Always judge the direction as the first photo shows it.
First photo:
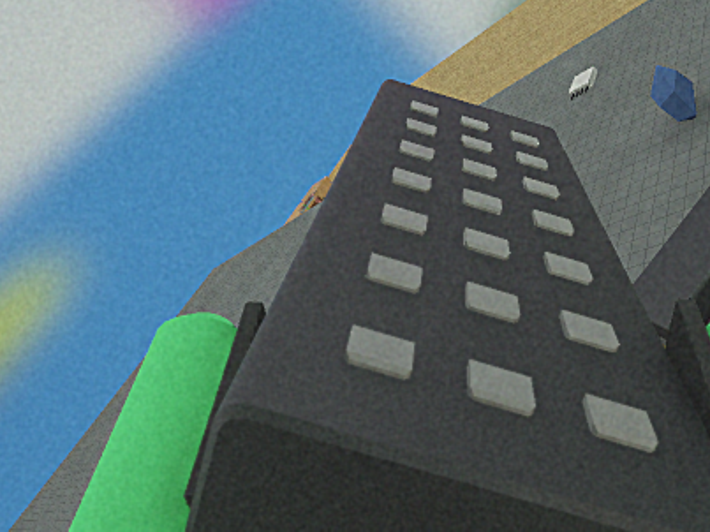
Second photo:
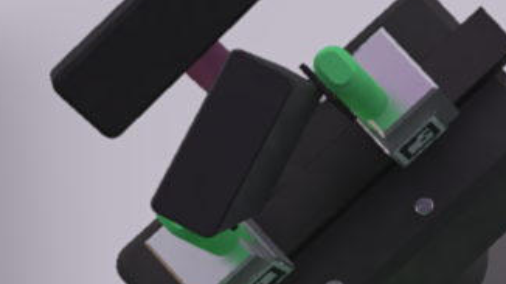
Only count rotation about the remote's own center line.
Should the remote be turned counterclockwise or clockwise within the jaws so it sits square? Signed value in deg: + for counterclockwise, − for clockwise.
+19.0
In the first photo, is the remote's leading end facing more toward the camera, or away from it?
away
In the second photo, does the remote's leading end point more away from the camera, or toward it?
toward
